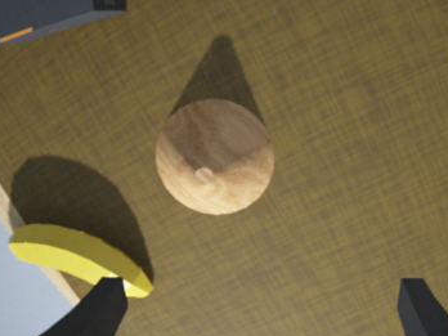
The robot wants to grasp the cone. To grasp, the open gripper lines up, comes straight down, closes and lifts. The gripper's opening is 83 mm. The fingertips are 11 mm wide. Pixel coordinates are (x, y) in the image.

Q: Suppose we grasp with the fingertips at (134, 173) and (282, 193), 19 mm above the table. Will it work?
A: No
